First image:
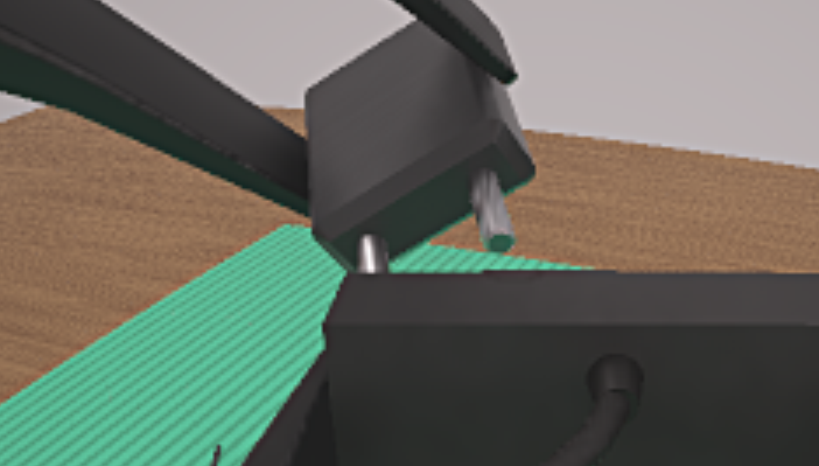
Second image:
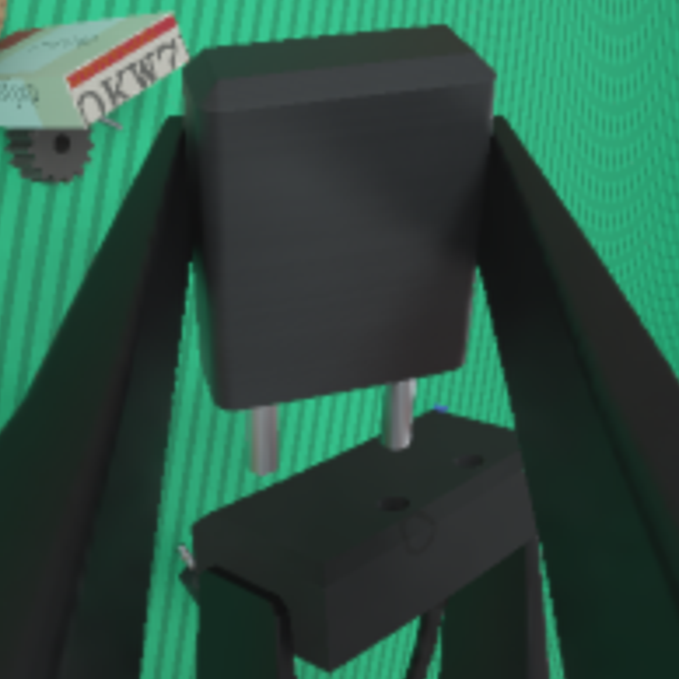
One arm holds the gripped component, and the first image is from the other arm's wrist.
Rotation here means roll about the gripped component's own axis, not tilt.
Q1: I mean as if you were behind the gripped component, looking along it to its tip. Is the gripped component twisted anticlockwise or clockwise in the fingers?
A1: anticlockwise
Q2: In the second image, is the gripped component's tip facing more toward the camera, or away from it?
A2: away
